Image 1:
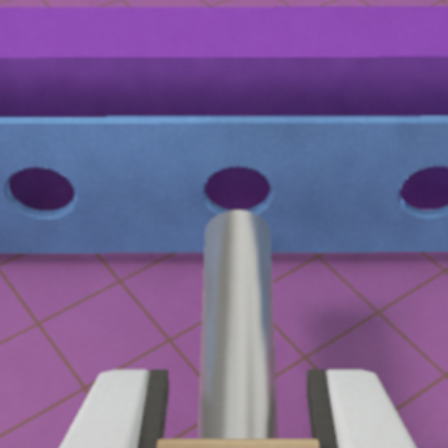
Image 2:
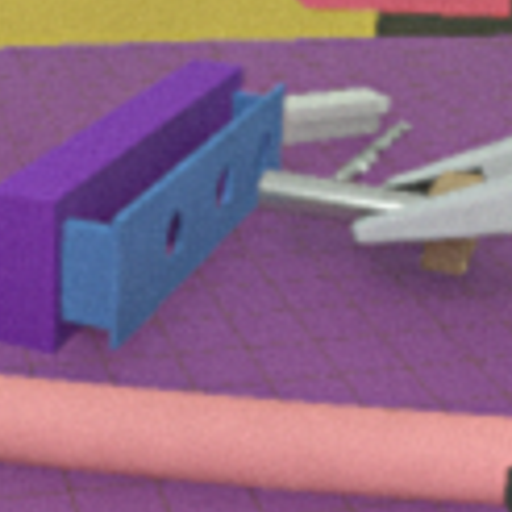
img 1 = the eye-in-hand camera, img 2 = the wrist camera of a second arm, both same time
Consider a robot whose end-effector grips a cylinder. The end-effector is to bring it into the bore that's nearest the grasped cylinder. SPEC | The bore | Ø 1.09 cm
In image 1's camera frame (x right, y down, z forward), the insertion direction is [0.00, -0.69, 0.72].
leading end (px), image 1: [237, 233]
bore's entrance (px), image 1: [237, 193]
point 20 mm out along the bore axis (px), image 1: [238, 287]
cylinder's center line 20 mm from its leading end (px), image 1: [237, 338]
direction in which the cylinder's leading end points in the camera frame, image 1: [0.00, -0.68, 0.73]
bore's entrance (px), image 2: [223, 189]
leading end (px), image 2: [265, 191]
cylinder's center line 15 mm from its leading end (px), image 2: [324, 200]
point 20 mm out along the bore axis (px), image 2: [302, 203]
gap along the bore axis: 11 mm
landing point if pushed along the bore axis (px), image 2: [223, 184]
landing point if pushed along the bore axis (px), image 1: [237, 186]
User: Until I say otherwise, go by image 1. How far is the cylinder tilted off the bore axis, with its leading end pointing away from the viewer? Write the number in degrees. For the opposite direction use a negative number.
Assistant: 1
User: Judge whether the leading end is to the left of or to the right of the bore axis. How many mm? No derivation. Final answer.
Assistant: 0 mm
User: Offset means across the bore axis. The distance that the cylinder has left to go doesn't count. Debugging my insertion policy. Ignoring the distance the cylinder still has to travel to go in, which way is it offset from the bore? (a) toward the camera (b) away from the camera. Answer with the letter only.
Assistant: a
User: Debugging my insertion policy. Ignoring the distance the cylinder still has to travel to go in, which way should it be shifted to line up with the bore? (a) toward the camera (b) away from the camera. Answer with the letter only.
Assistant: b
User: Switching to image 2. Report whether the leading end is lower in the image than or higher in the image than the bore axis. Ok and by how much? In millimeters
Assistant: 1 mm higher
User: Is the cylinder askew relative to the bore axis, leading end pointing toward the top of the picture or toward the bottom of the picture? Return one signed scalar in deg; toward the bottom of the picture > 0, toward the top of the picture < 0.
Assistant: 1
